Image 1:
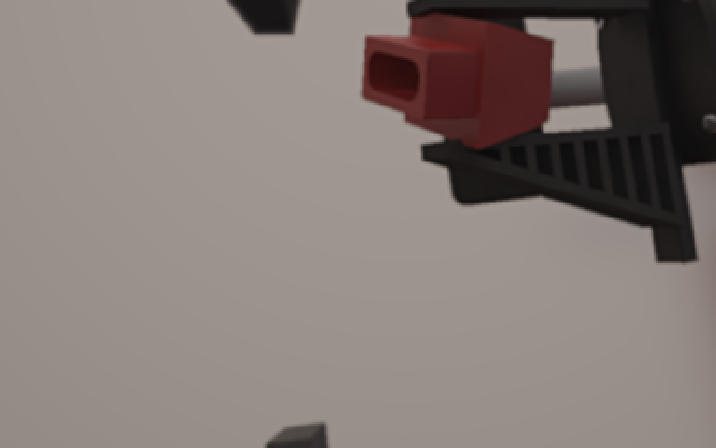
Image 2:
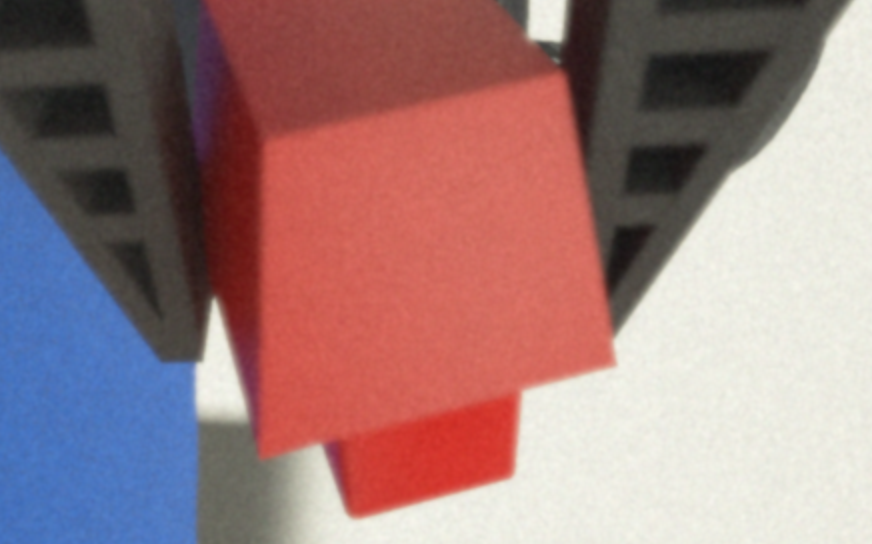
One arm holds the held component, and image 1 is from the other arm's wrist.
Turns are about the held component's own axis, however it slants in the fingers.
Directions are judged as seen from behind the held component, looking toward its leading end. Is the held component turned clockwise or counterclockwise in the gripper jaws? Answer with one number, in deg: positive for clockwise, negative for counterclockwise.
-17

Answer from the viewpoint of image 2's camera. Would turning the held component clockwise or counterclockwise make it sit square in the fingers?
clockwise

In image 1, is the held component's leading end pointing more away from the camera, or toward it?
toward

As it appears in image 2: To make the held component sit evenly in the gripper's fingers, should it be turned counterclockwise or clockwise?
clockwise
